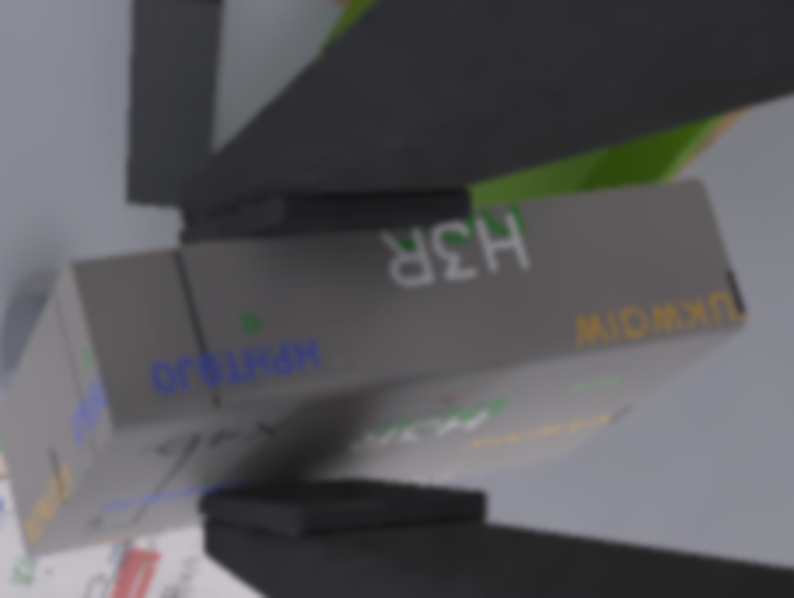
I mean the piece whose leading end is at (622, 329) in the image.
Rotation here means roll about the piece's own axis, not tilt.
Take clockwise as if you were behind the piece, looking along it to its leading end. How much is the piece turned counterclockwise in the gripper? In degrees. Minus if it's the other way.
19
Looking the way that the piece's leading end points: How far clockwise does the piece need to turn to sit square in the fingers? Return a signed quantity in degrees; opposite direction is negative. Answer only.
19
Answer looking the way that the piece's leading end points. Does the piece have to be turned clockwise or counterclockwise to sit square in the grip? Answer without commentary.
clockwise
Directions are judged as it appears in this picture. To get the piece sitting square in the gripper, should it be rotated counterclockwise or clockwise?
clockwise
